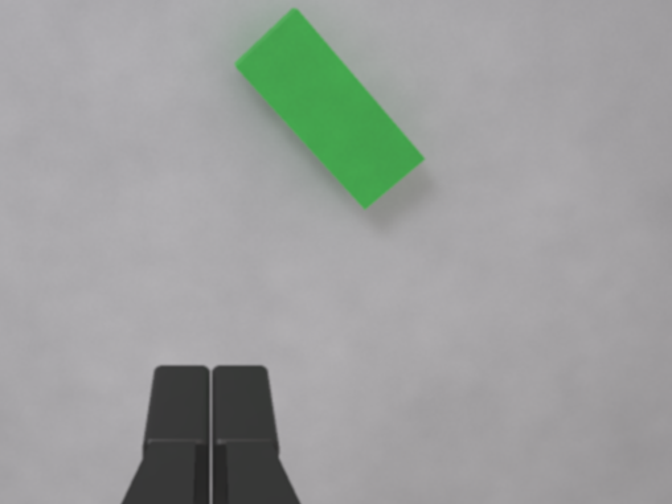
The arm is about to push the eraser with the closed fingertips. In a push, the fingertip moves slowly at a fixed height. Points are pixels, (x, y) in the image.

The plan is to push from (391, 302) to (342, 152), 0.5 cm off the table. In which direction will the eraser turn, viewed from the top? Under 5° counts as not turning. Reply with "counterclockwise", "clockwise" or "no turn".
no turn
